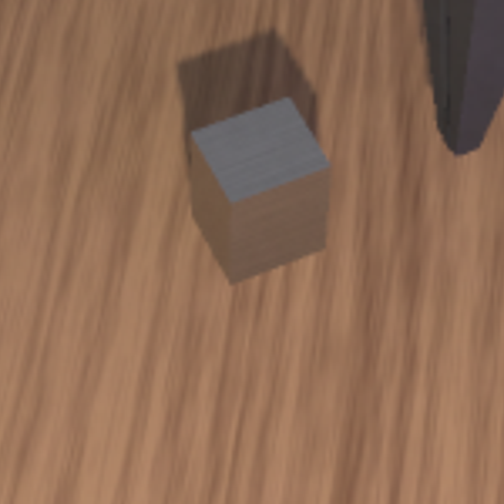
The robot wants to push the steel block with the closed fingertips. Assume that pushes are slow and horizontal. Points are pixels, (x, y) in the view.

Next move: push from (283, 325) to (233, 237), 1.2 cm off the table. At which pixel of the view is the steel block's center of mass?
(259, 192)

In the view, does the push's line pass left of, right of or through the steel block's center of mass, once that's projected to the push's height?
Left of it

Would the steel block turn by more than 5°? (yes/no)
yes
